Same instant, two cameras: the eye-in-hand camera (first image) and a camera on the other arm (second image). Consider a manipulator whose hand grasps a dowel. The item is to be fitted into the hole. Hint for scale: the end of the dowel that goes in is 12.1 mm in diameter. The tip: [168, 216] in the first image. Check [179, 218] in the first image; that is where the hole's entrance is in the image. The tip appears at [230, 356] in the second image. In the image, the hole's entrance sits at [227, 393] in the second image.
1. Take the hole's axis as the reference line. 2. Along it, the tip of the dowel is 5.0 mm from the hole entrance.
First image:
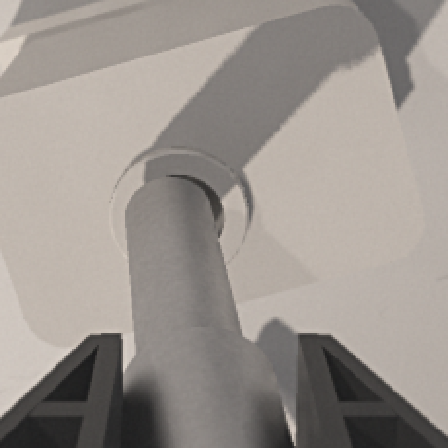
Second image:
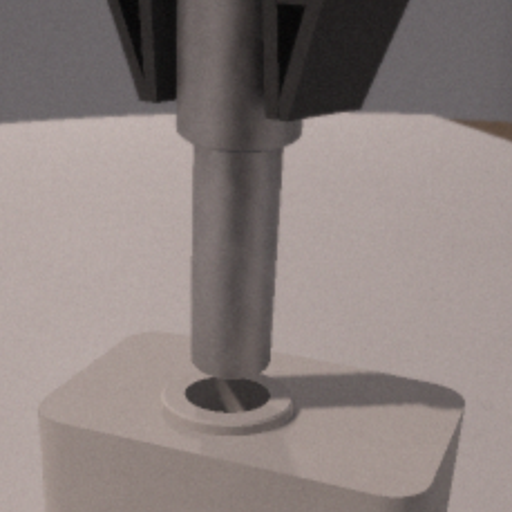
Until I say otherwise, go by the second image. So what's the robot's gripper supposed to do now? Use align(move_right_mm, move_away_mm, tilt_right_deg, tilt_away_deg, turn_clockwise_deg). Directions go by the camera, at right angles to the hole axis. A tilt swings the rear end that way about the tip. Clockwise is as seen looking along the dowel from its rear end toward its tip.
align(-0.3, -2.7, 0, 10, 0)
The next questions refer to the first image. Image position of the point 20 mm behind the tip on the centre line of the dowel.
[182, 301]
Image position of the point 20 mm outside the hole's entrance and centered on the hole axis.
[176, 279]
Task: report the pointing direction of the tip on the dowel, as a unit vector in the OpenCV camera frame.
[-0.11, -0.35, 0.93]
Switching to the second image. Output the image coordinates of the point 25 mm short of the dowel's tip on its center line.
[236, 206]
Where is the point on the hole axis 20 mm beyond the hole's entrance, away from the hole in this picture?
[232, 268]
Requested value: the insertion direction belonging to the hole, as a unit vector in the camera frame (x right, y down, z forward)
[-0.04, 0.85, 0.52]
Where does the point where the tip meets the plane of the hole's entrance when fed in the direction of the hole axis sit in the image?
[229, 386]
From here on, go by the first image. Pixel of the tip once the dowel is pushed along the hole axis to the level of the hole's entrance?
[169, 203]
